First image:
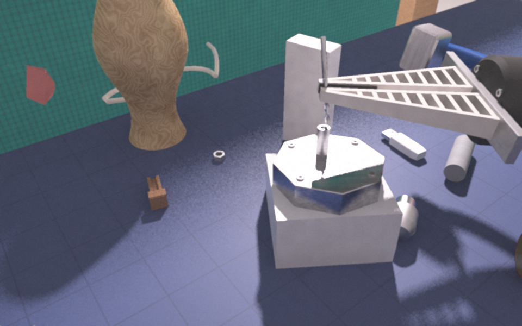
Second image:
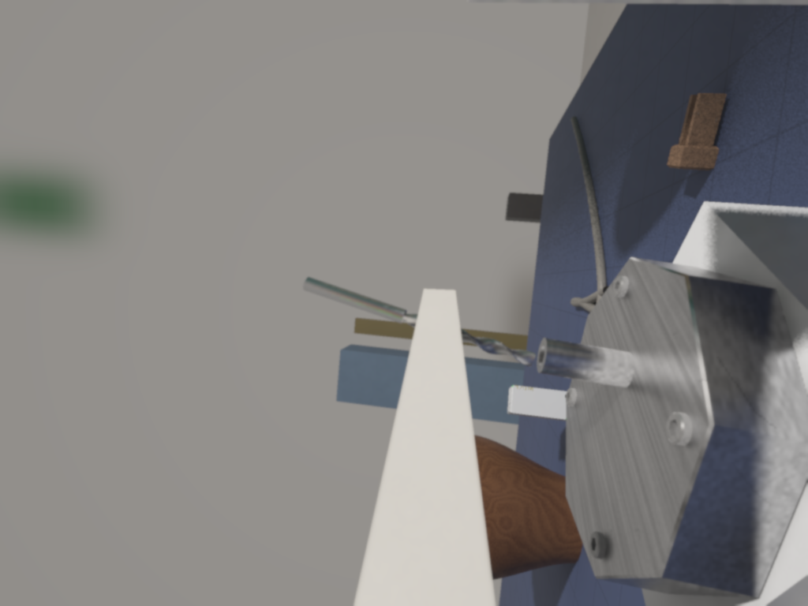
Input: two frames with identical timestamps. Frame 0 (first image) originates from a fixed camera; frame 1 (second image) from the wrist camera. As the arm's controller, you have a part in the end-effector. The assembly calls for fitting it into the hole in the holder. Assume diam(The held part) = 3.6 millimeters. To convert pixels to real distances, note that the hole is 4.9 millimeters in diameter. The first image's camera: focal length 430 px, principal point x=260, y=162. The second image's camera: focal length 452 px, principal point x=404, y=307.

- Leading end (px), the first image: x=327, y=124
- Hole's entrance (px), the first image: x=323, y=127
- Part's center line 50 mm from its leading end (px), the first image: x=323, y=50
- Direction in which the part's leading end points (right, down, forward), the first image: [0.11, 0.89, 0.43]
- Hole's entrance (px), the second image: x=541, y=355
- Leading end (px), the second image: x=533, y=360
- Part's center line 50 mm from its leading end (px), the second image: x=337, y=293
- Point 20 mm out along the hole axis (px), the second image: x=459, y=340
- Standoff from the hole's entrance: 2 mm
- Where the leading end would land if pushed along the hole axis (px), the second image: x=542, y=362
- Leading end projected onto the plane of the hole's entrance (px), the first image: x=327, y=127
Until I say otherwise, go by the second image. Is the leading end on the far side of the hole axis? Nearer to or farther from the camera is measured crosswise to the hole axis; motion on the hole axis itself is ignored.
No
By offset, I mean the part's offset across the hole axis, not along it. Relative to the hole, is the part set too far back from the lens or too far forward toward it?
Too far forward toward the lens, 2 mm.
